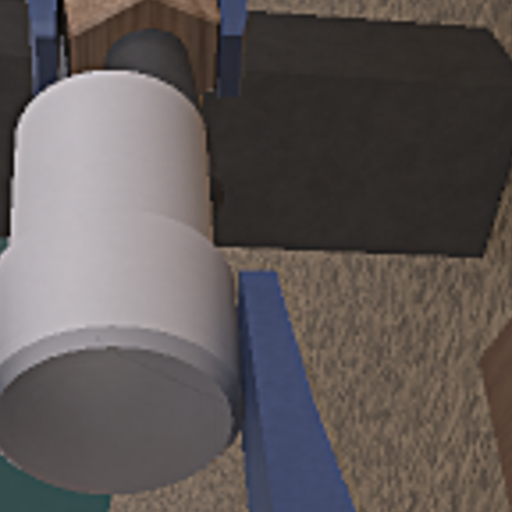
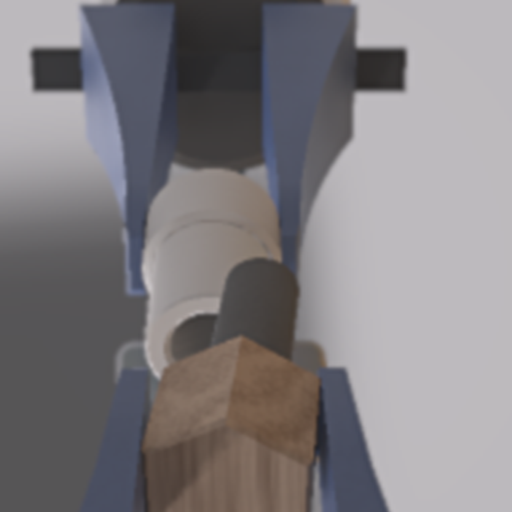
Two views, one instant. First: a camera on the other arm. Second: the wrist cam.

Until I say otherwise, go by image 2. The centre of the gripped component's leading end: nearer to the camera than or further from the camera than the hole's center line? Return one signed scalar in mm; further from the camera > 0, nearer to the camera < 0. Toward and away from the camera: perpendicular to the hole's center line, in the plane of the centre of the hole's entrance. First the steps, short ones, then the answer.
Tip at [263, 285], hole at [210, 349]
Gap along the axis ≈ 4.1 mm
Pushed straight in, it lands at [262, 267]
Its miss has a component of 81.8 px nearer to the camera
Scale that way ≈ 6.41 px/mm
Offset = 81.8 / 6.41 = 12.8 mm
Answer: -12.8

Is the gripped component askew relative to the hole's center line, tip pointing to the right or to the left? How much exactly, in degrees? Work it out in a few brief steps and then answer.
Tip at [263, 285]
30 mm back along its center line: [234, 447]
If it were straight, that would be at [270, 448]
The difference has a component of 35.3 px to the left
At about 9.86 px/mm, that's 35.3 / 9.86 = 3.6 mm
Its tail end leans asin(3.6 / 30) = 7° that way, so its tip points to the right
Answer: Right, 7 degrees

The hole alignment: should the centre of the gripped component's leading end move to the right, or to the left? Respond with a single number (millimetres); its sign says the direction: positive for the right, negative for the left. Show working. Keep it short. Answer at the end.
Tip at [263, 285], hole at [210, 349]
Gap along the axis ≈ 4.1 mm
Pushed straight in, it lands at [262, 267]
Its miss has a component of 52.2 px to the right
Scale that way ≈ 7.79 px/mm
Offset = 52.2 / 7.79 = 6.7 mm
Answer: -6.7
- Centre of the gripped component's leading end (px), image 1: [179, 209]
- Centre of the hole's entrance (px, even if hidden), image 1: [110, 140]
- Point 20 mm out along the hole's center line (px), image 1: [110, 7]
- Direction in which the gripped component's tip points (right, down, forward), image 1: [0.13, 0.68, -0.73]
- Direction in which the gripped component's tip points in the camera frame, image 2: [0.10, -0.54, 0.84]
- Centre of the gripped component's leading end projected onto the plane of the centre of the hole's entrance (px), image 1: [180, 238]
